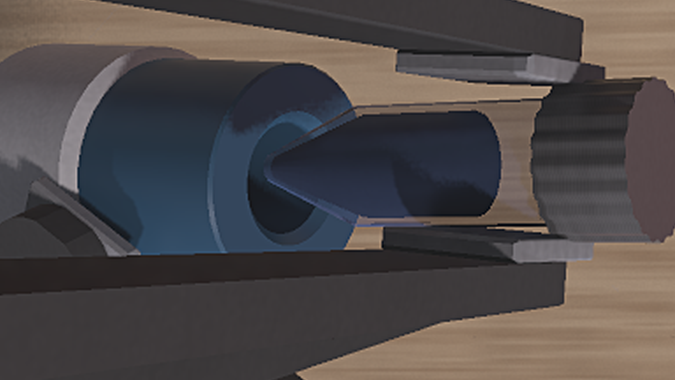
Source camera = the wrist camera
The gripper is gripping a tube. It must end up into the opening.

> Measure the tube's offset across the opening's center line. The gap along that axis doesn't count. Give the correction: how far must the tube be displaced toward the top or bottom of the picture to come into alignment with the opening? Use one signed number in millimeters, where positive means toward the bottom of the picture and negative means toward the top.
+1.0 mm
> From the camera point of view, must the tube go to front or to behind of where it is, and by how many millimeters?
To behind, 14.9 mm
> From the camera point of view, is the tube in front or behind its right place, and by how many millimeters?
In front, 14.9 mm
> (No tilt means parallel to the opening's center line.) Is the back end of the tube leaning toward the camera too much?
No
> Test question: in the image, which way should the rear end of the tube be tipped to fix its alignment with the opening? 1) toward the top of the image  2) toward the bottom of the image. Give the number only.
2
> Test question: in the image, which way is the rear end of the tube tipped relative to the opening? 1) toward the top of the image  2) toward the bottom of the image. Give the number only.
1
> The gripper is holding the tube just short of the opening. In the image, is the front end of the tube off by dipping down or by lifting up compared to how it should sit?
down
